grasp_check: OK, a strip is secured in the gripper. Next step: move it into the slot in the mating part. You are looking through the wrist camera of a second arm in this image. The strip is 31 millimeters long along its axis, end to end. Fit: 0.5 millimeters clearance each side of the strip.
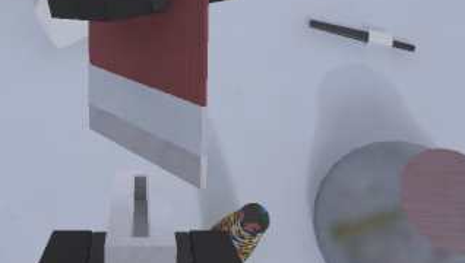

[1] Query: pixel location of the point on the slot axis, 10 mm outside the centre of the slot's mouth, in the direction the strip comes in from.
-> [140, 127]

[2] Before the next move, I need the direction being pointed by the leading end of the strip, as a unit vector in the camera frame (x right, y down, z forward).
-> [0.00, 0.98, 0.21]

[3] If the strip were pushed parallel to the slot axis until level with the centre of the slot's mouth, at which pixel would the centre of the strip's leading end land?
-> [140, 200]

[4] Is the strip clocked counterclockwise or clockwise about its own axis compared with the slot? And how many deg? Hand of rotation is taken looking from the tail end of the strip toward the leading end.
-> Counterclockwise, 32.9°

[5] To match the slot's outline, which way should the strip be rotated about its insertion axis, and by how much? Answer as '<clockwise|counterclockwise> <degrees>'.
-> clockwise 32.9

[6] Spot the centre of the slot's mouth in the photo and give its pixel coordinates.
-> [140, 200]

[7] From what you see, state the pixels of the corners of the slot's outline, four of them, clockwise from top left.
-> [134, 174], [146, 174], [148, 236], [132, 236]

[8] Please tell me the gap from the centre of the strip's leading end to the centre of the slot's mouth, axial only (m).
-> 0.006 m

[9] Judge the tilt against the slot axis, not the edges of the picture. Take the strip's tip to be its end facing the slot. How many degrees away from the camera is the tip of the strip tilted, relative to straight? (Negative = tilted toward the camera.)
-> 8.0°

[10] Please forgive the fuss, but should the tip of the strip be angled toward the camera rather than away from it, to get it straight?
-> Yes

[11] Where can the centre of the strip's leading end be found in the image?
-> [140, 154]

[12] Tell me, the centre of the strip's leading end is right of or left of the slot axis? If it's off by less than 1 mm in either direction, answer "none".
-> none

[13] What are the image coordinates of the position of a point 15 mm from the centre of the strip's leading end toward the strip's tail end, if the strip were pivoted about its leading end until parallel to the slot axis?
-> [140, 42]

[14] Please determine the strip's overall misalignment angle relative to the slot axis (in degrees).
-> 8.0°
